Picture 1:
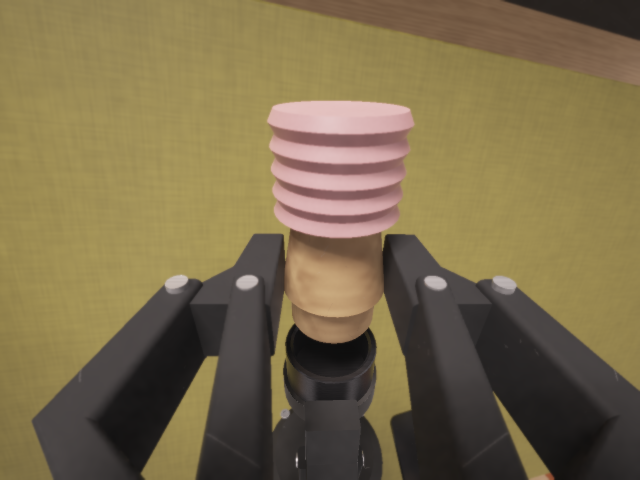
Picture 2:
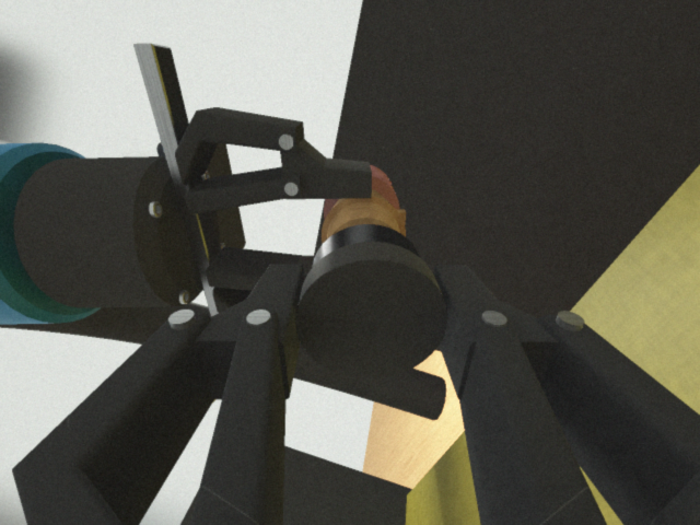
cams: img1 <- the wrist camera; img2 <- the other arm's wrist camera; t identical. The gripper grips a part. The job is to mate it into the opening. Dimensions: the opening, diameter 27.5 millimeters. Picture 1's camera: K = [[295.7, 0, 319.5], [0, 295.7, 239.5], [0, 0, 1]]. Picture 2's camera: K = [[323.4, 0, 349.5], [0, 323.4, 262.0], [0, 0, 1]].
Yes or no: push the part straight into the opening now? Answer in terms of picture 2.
Yes. It's lined up and straight, so slide it straight in.
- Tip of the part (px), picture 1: (332, 312)
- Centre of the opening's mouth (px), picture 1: (330, 340)
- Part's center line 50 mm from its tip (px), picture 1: (338, 168)
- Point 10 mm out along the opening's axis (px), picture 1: (331, 321)
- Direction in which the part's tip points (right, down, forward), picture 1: [-0.01, 0.86, 0.50]
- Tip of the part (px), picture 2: (364, 253)
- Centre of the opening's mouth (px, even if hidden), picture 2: (366, 274)
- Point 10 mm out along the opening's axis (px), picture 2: (365, 258)
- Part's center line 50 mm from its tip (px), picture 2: (360, 205)
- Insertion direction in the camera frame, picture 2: [0.00, 0.48, -0.88]
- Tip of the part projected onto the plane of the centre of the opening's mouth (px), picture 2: (366, 274)
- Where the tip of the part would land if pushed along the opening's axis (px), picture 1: (330, 340)
